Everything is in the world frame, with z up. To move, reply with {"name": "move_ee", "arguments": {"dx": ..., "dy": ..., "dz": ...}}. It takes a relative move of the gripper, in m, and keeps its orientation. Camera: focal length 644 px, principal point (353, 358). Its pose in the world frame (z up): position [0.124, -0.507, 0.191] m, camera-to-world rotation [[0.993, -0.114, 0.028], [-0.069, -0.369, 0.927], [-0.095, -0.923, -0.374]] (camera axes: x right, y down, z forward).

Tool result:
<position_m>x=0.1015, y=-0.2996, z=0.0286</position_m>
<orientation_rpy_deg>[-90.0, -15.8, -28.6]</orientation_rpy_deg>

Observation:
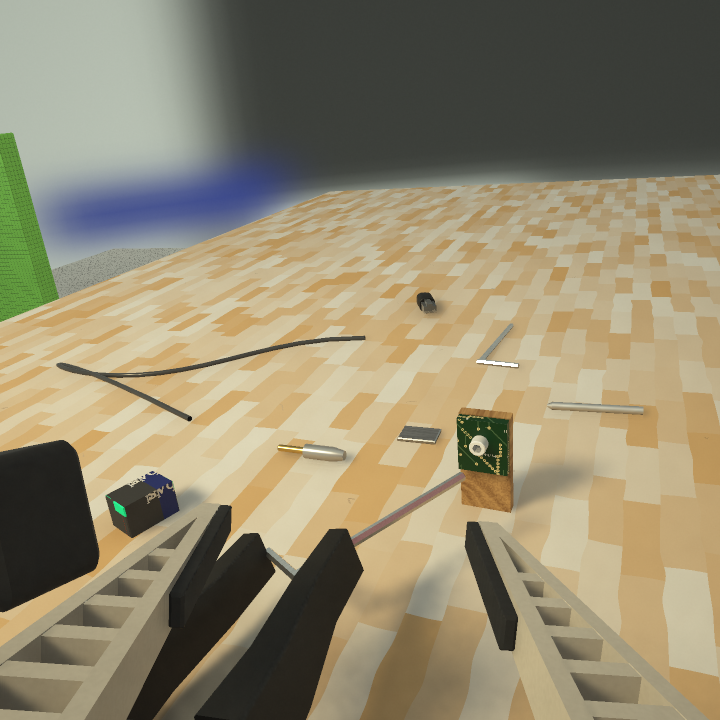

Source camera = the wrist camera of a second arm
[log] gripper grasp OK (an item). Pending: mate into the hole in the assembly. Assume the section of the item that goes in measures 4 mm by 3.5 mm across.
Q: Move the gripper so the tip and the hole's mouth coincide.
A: {"name": "move_ee", "arguments": {"dx": 0.0110, "dy": 0.0199, "dz": 0.0001}}
